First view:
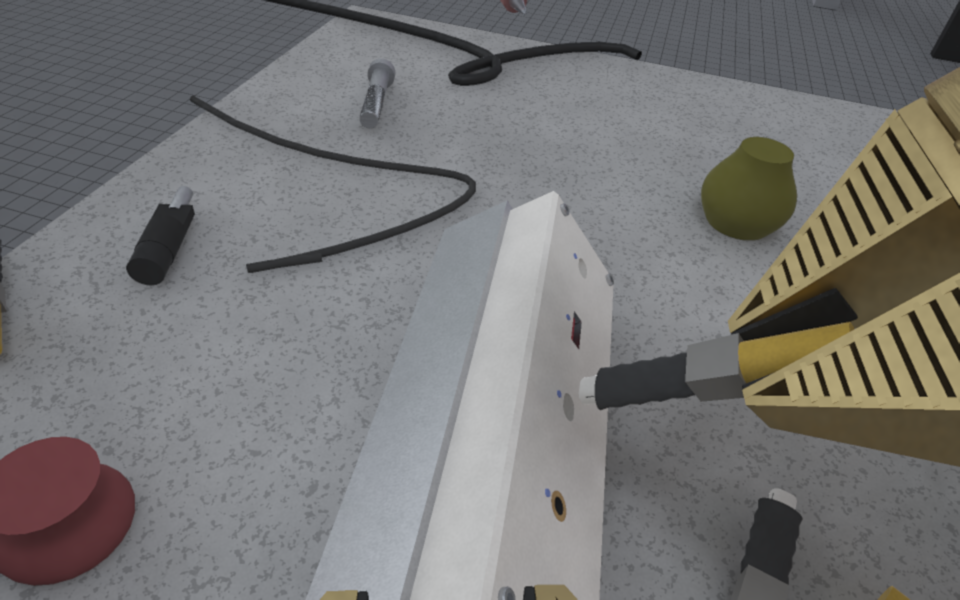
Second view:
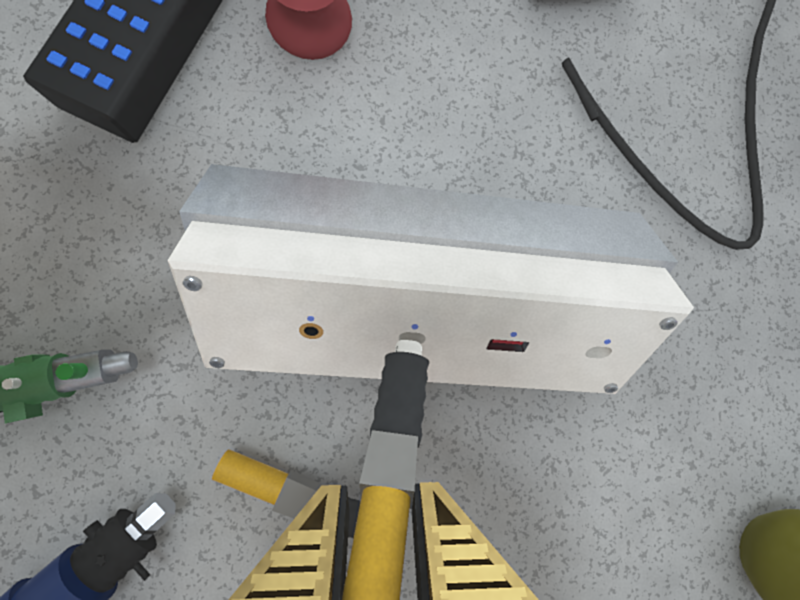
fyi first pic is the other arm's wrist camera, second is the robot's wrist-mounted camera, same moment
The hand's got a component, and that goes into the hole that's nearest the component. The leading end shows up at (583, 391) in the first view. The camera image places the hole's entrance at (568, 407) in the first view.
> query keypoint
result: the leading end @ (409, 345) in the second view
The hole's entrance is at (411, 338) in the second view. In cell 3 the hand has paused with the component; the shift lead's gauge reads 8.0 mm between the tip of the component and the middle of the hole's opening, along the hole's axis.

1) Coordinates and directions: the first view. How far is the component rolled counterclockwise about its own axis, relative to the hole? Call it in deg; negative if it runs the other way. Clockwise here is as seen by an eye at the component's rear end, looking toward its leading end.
6
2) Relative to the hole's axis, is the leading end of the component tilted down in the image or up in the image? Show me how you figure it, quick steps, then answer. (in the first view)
Leading end at (583, 391)
50 mm back along its center line: (787, 358)
If it were straight, that would be at (785, 336)
The difference has a component of 21.7 px down in the image
At about 4.68 px/mm, that's 21.7 / 4.68 = 4.6 mm
Its rear end leans asin(4.6 / 50) = 5° that way, so its leading end points up in the image
Answer: Up
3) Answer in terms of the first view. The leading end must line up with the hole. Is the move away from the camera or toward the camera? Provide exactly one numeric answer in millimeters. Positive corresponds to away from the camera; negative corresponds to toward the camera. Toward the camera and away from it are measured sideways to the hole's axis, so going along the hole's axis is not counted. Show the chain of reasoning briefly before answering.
The first view: leading end at (583, 391), hole at (568, 407)
The second view: leading end at (409, 345), hole at (411, 338)
Let g be the gap along the axis, d the offset away from the first view's camera, and s the offset downward in the first view
s ≈ -2.9 mm
In the first view it looks 4.9 mm out along the axis: 0.91 g + 0.41 d = 4.9
In the second view it looks -0.9 mm across the axis (right is positive): 0.56 d - 0.83 s = -0.9
Solving: g = 8.0 mm, d = -5.9 mm
Answer: 5.9
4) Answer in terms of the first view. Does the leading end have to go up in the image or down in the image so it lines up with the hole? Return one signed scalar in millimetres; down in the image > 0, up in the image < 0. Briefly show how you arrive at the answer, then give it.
Leading end at (583, 391), hole at (568, 407)
Gap along the axis ≈ 8.0 mm
Pushed straight in, it lands at (556, 398)
Its miss has a component of 11.1 px up in the image
Scale that way ≈ 3.79 px/mm
Offset = 11.1 / 3.79 = 2.9 mm
Answer: 2.9
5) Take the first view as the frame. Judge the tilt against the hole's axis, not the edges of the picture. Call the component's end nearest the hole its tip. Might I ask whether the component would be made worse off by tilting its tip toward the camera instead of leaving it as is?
No
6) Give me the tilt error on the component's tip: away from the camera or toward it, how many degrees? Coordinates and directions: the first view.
Away from the camera, 7°
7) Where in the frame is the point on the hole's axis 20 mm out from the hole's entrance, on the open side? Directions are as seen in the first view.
(637, 388)
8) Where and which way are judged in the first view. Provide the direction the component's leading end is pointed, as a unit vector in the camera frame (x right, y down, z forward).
[-0.78, 0.22, 0.59]
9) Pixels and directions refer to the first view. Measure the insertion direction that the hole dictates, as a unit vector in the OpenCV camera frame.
[-0.82, 0.31, 0.48]
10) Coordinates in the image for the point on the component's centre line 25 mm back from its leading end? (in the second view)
(397, 425)
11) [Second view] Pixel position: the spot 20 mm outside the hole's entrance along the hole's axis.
(414, 395)
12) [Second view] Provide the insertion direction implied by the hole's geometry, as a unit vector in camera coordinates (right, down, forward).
[-0.02, -0.71, 0.70]
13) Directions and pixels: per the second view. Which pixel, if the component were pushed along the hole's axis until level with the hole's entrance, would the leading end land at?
(408, 324)
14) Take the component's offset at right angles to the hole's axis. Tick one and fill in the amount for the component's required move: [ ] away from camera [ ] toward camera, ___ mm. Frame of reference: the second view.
Away from camera, 6.5 mm
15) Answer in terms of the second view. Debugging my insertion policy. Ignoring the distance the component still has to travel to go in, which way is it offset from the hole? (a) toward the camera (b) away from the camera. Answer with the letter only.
a
